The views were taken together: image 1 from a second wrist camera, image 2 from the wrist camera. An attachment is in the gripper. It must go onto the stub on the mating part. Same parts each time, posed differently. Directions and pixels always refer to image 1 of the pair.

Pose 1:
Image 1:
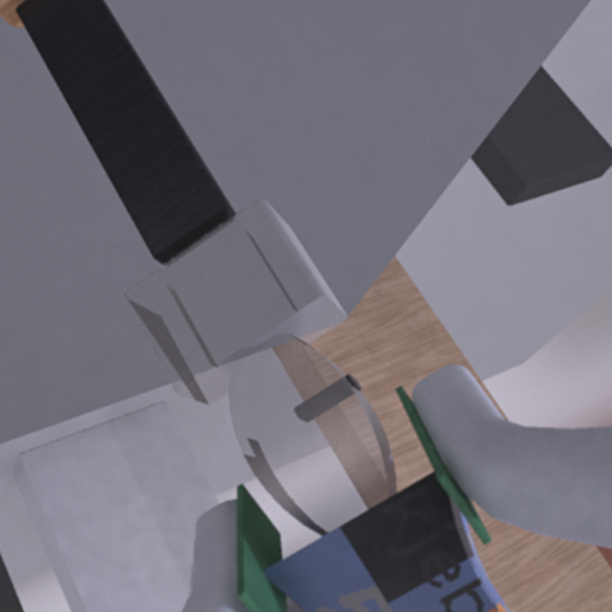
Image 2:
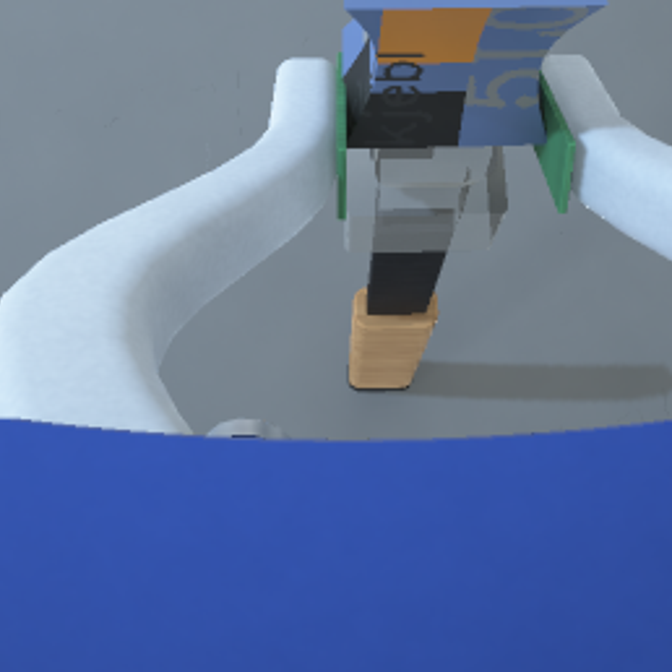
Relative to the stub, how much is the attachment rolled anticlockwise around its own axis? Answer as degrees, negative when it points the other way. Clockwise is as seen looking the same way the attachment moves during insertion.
0
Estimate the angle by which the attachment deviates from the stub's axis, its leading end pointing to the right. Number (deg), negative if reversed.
0

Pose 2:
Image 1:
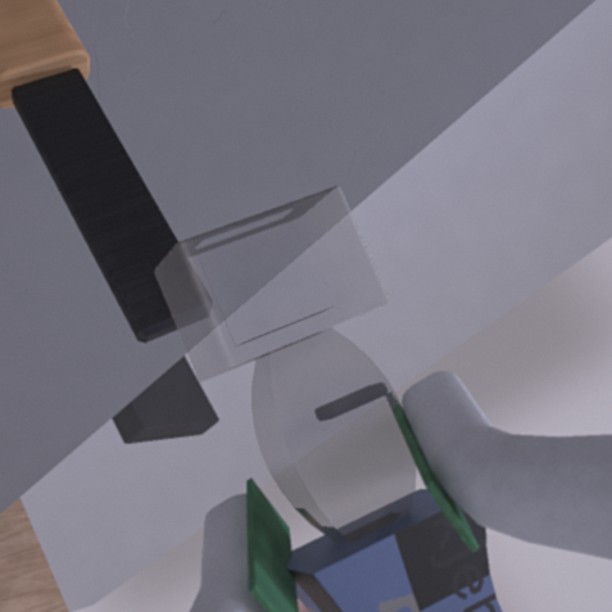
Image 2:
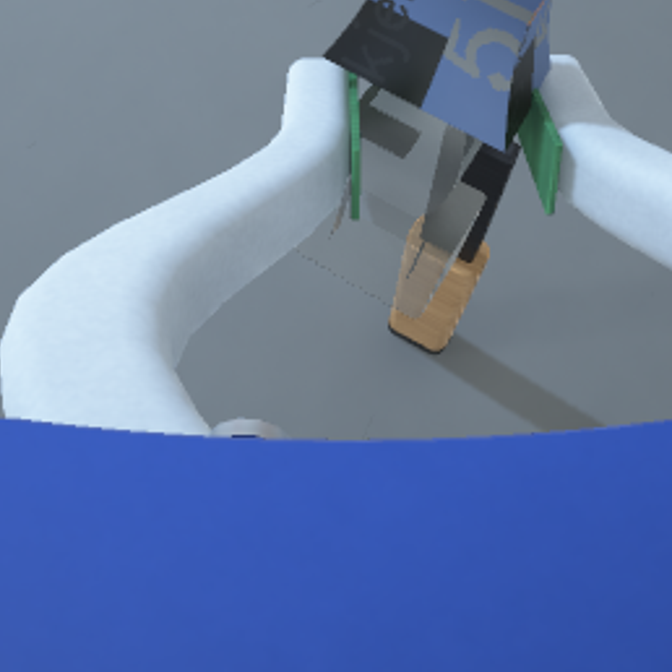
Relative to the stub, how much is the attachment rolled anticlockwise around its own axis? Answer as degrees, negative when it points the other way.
0
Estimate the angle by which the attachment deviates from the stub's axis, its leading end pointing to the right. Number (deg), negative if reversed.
7
